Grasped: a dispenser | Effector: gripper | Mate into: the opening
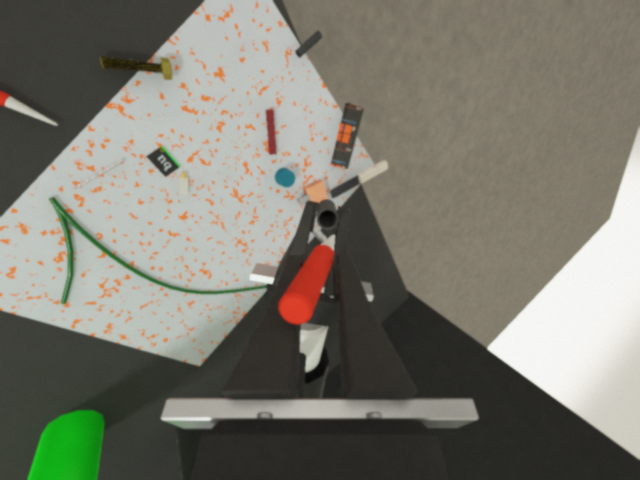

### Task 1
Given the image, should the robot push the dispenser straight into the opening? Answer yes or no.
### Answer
No. Swing the dispenser's rear end 10.5° right, pivoting on its tip. Move the dispenser 3.8 mm left and 11.2 mm up in the image. Then guide it straight in.
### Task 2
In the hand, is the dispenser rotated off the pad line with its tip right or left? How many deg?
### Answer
10.5° right
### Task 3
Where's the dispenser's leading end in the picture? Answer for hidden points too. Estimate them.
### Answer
(333, 236)
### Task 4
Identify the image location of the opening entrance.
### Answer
(327, 218)
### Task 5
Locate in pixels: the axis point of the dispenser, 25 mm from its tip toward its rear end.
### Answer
(327, 247)
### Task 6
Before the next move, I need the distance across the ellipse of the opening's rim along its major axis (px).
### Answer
18
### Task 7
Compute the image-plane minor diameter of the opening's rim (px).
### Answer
17
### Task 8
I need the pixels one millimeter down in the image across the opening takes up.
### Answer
1.5
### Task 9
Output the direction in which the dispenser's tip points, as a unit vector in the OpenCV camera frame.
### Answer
[0.19, -0.28, 0.94]
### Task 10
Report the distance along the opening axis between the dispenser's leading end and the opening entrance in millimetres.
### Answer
Unclear when looking along the axis: about 0 to 11 mm. A look from the side would help.
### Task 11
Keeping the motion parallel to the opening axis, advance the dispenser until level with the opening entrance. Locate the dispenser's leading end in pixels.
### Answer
(333, 235)
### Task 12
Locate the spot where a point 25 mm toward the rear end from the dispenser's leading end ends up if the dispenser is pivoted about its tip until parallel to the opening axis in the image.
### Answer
(335, 248)
